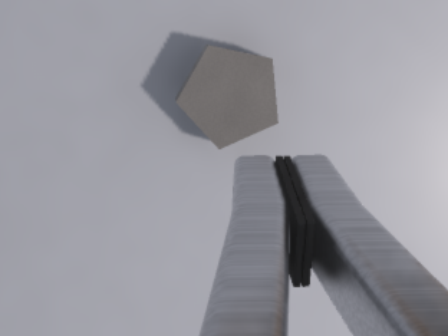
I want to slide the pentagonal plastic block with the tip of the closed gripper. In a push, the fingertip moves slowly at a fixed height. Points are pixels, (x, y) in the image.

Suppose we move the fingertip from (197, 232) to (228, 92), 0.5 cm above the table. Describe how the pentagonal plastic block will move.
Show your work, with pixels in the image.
In the image, it goes mostly up.
The center of mass is at (228, 94).
The push's line passes through the center of mass.
Pushing up, through the center of mass, slides it with almost no turn.
Answer: It slides along with almost no turn.
